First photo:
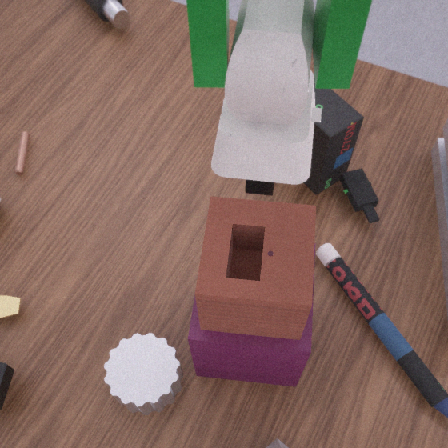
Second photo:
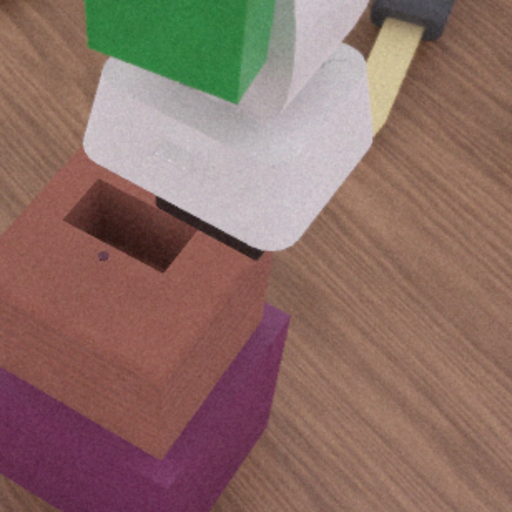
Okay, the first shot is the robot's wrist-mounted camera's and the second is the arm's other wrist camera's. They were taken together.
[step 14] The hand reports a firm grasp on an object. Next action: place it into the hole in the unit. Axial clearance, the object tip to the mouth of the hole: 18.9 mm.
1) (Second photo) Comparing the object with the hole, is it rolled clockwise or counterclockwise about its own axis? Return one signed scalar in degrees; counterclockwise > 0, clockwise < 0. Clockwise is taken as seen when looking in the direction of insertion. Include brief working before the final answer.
Across its leading end, its midline runs from (173, 191) to (270, 242)
Matched to the hole, that would run from (172, 192) to (271, 241)
So it's rolled about 1° clockwise
=> -1
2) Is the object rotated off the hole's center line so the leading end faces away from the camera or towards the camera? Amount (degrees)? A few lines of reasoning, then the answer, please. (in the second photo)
If it were straight, the object would be seen about 39° from end-on
It's seen about 39° from end-on
Its back end leans 39 - 39 = 0°
=> 0 degrees
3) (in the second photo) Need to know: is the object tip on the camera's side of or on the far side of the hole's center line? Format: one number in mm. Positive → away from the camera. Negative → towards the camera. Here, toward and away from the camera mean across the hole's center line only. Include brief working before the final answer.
The second photo: leading end at (221, 216), hole at (129, 224)
The first photo: leading end at (262, 172), hole at (245, 251)
Let g be the gap along the axis, d the offset away from the second photo's camera, and s the offset to the right in the second photo
s ≈ 15.7 mm
In the second photo it looks 0.8 mm out along the axis: 0.63 g + 0.78 d - 0.05 s = 0.8
In the first photo it looks 26.9 mm out along the axis: 0.51 g - 0.41 d + 0.76 s = 26.9
Solving: g = 18.8 mm, d = -13.1 mm
=> -13.1
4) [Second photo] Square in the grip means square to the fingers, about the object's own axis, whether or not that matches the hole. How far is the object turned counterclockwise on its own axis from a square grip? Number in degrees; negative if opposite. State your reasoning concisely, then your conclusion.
Across its leading end, its midline runs from (173, 191) to (270, 242)
Square in the fingers, that would run from (170, 195) to (273, 238)
So it's rolled about 7° clockwise
=> -7
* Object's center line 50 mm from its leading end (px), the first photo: (272, 39)
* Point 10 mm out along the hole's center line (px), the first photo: (246, 236)
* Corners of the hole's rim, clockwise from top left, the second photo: (98, 178), (198, 229), (163, 273), (62, 220)
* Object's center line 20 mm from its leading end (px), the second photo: (229, 127)
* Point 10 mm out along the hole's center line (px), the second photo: (128, 188)
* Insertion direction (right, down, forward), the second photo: [0.01, 0.45, 0.89]
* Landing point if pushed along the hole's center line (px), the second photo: (215, 285)
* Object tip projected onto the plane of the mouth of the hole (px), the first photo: (259, 205)
